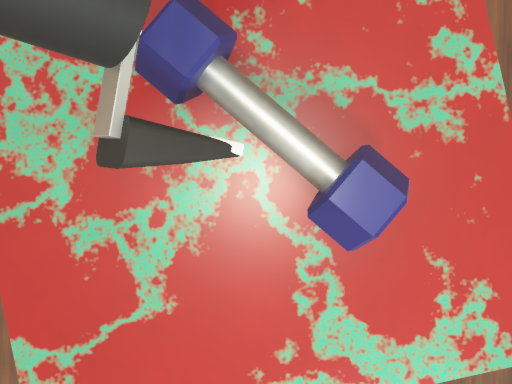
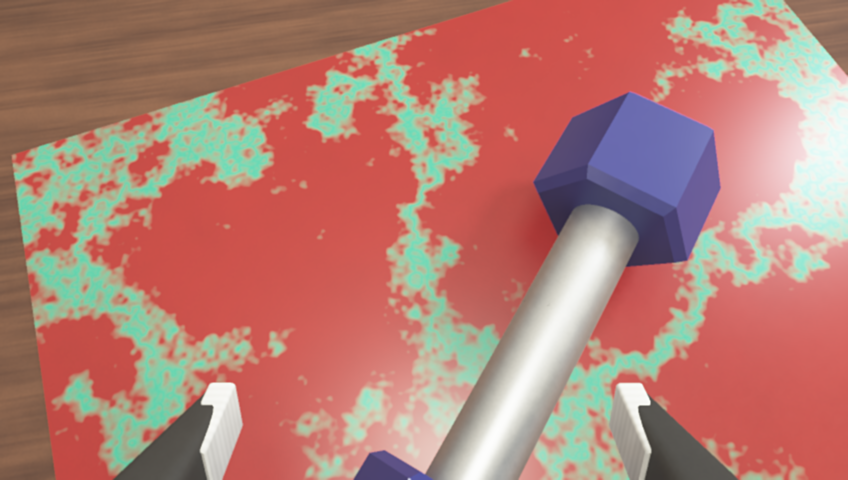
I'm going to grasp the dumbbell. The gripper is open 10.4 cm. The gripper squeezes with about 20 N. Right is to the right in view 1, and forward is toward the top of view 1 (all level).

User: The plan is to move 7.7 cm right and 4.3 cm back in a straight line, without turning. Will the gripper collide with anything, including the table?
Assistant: Yes
